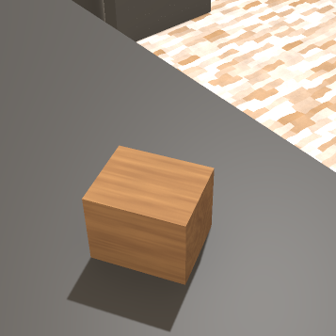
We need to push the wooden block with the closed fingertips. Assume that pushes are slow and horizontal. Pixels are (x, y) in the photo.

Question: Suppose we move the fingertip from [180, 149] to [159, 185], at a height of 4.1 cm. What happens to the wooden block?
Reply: It slides along with almost no turn.
